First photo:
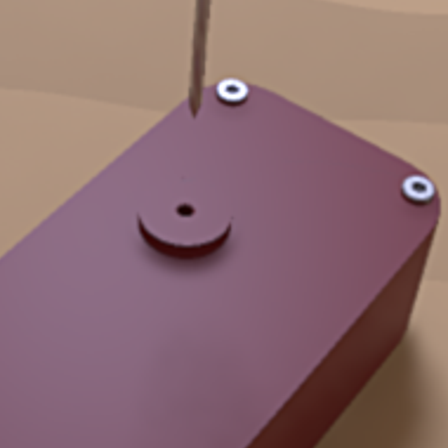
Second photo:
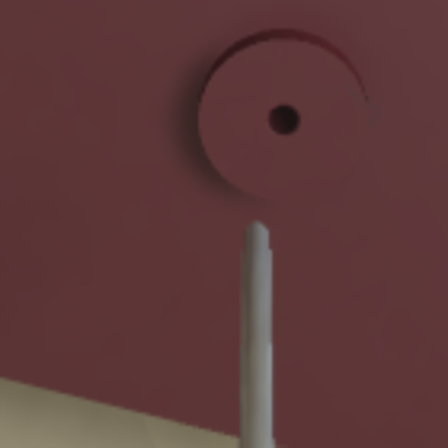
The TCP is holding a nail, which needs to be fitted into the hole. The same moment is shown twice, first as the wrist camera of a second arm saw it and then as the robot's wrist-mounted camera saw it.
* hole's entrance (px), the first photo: (185, 210)
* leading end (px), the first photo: (193, 118)
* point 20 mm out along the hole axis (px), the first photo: (193, 108)
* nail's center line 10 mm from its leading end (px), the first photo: (198, 61)
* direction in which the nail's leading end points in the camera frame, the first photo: [-0.04, 0.67, 0.74]
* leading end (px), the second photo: (256, 222)
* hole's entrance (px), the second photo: (283, 120)
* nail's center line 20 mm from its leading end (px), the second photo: (256, 339)
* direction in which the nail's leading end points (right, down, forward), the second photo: [0.00, -0.26, 0.97]
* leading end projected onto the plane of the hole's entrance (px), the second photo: (256, 130)
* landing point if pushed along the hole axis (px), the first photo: (185, 222)
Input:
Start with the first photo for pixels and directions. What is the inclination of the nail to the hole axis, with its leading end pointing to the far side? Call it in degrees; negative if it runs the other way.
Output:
0
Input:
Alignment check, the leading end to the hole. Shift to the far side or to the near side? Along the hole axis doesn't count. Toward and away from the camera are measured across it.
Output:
far side
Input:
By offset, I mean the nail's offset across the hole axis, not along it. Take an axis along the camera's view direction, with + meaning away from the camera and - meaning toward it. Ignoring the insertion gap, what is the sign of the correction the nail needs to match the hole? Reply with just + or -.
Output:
+
